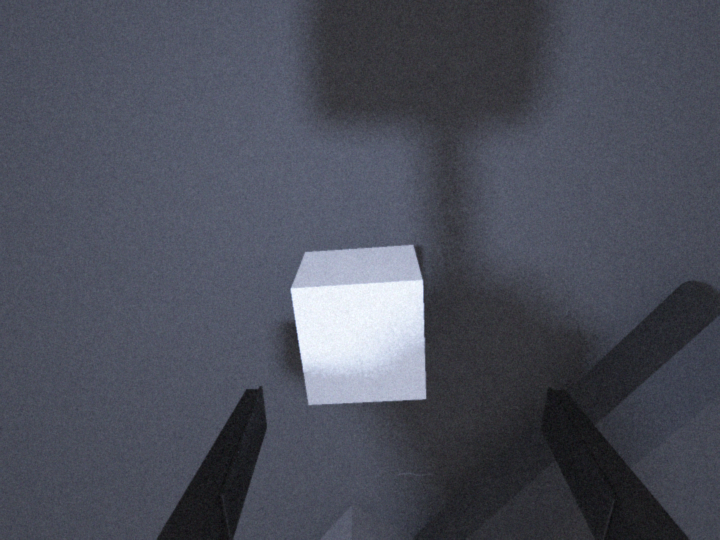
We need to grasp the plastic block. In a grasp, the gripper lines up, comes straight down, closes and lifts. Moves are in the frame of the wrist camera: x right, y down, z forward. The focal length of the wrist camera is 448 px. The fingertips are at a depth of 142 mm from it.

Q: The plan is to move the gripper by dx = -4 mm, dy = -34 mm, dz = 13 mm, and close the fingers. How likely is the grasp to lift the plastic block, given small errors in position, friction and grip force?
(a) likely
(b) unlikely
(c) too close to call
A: a

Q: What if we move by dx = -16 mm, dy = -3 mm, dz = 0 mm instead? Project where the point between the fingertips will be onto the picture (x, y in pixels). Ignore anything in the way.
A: (352, 399)

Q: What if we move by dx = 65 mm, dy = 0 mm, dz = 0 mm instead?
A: (610, 407)

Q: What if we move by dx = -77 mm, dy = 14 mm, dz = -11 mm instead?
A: (144, 468)

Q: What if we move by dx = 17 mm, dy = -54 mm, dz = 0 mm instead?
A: (457, 236)

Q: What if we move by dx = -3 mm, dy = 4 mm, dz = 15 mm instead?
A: (390, 405)

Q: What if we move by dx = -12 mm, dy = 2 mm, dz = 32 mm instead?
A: (363, 388)
